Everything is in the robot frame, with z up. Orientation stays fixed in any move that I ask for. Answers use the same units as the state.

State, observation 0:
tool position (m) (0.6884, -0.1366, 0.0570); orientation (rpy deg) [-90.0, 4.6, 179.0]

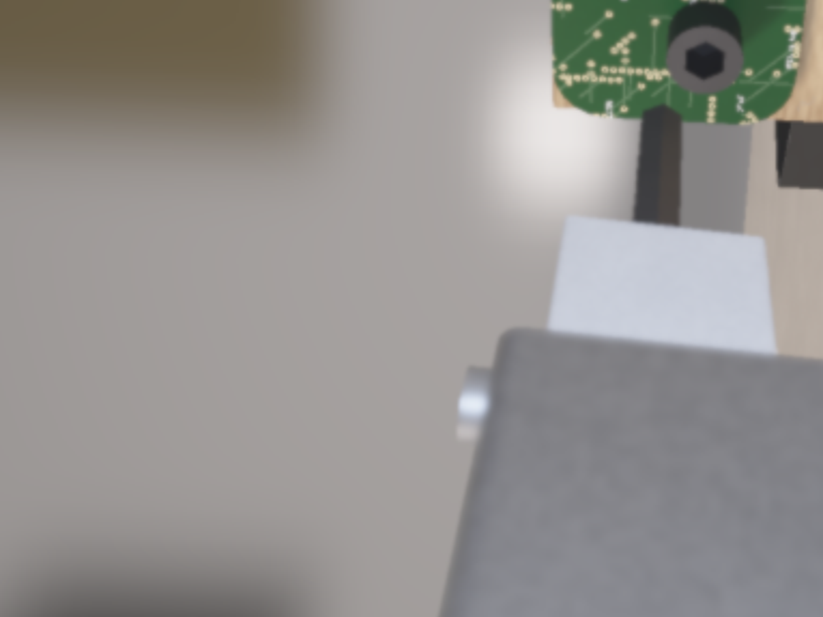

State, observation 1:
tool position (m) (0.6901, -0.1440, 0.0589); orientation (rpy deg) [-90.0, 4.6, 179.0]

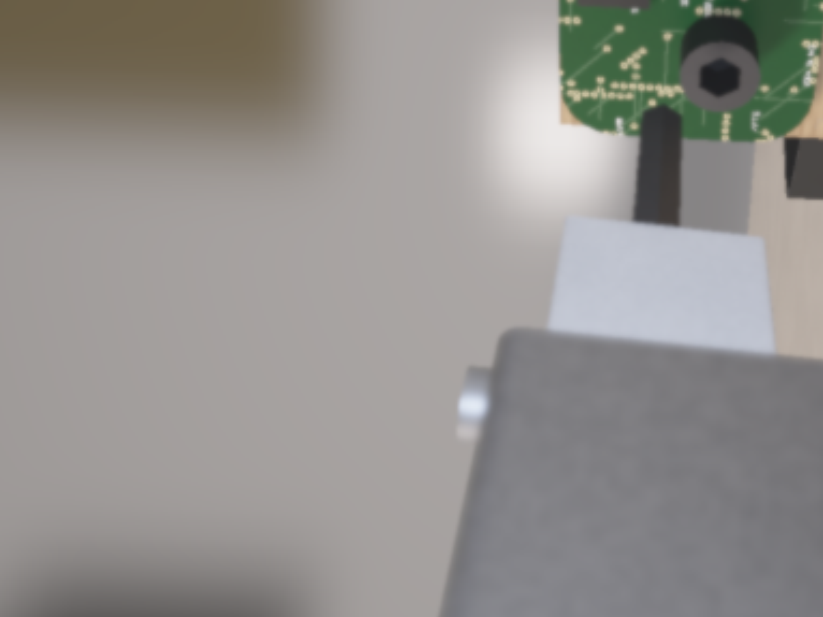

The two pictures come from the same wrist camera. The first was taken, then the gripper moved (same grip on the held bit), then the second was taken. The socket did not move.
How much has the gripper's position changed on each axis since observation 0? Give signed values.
(0.0017, -0.0074, 0.0019)

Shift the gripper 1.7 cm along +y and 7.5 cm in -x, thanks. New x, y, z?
(0.6151, -0.1270, 0.0589)
